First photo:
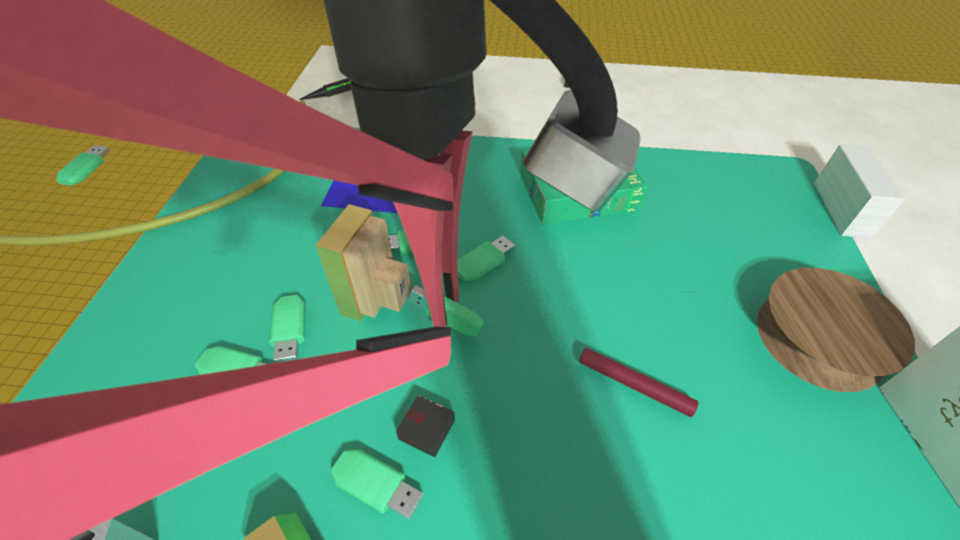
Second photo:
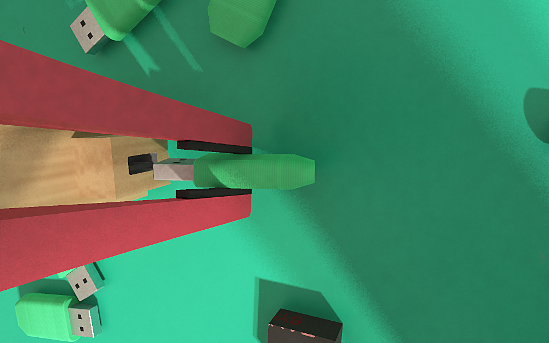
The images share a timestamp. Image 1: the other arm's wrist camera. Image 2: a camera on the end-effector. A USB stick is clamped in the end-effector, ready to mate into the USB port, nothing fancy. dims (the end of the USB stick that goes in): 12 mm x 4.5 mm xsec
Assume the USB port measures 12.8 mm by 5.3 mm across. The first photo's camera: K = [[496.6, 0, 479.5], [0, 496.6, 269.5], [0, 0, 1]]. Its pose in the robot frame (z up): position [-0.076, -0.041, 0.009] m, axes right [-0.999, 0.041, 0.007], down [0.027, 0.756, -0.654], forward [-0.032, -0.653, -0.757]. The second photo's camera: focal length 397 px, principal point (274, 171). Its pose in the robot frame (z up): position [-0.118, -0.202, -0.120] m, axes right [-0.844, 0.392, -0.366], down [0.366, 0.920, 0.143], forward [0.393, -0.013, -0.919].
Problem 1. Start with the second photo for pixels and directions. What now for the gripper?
Tilt the USB stick's back end 16° to the near side, pivoting on its tip. Shift the USB stick 2 mm toward the top of the picture. Then push it straight in.
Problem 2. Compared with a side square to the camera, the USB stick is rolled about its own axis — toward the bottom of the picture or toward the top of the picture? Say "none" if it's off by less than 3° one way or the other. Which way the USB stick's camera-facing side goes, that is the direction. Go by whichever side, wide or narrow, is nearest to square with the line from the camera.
Down
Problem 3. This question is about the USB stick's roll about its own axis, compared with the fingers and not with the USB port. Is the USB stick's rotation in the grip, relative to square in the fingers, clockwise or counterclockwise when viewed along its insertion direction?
Counterclockwise
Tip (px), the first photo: (411, 292)
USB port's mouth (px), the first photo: (403, 288)
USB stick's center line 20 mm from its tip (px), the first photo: (442, 309)
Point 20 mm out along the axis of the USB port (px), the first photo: (435, 298)
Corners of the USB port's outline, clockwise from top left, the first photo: (403, 277), (406, 291), (402, 298), (399, 284)
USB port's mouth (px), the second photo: (143, 163)
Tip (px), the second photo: (160, 168)
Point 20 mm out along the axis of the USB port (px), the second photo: (202, 163)
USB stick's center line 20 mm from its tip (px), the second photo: (229, 169)
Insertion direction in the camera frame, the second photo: [-0.93, -0.02, 0.37]
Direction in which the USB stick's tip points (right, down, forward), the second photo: [-1.00, -0.02, 0.09]
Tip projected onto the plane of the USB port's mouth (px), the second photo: (143, 168)
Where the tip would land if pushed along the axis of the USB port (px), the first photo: (401, 289)
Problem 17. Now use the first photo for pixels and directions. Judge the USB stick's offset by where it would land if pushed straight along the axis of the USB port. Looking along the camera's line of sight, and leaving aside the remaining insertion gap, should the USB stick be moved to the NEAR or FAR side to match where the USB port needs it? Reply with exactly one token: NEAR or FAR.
FAR
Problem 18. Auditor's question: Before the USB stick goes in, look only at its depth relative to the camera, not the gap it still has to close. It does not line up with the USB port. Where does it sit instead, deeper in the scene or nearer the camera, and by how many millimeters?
Nearer the camera, 1 mm
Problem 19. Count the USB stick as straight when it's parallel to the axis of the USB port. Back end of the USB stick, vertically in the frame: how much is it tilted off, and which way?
11°, down
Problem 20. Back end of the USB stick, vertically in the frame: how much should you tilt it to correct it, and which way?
11°, up
